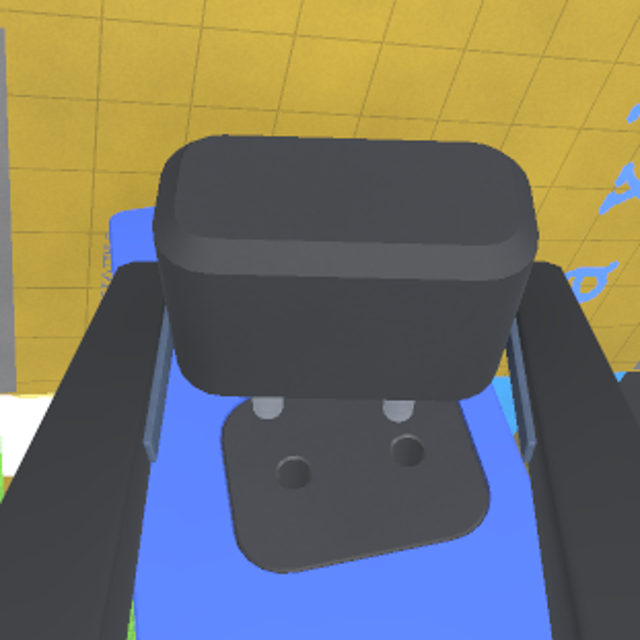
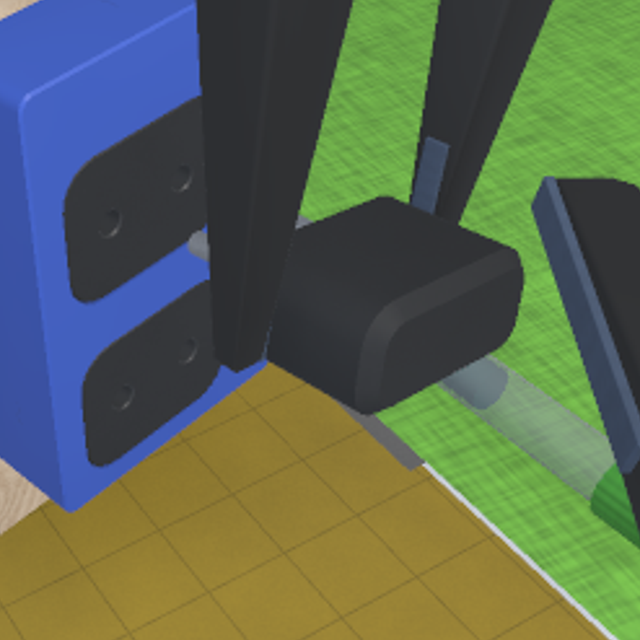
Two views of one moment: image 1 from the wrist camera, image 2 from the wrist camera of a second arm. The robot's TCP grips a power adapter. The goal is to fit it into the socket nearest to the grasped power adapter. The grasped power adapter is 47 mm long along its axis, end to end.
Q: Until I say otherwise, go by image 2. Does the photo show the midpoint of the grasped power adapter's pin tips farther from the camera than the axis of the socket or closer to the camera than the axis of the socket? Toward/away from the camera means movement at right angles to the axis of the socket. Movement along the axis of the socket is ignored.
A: farther
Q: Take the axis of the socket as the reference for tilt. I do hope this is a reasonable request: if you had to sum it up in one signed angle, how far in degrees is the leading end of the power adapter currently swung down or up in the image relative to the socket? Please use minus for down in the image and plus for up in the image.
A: -2°
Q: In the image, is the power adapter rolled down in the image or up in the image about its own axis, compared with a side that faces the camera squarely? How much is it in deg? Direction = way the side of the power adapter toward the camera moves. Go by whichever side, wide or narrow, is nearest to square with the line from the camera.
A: down, 33°
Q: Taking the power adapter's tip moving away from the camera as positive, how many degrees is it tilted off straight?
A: 4°
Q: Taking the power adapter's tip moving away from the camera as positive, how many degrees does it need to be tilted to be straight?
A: -4°
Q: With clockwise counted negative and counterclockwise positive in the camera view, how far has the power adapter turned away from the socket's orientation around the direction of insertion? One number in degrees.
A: -12°
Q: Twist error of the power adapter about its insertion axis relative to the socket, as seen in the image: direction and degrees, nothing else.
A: clockwise 12°
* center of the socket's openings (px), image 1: [351, 461]
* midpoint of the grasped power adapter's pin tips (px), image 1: [332, 409]
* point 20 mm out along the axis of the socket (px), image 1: [353, 391]
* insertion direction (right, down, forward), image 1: [0.00, 0.66, 0.75]
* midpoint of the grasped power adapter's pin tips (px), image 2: [231, 226]
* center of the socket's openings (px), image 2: [147, 200]
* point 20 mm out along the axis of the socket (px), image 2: [227, 244]
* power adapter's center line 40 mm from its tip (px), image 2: [416, 317]
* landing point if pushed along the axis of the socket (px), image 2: [159, 187]
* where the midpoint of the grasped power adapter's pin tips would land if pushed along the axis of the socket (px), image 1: [333, 471]
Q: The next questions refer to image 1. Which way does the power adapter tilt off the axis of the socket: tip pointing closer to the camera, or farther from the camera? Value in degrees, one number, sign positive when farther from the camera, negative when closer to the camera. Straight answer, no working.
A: 4
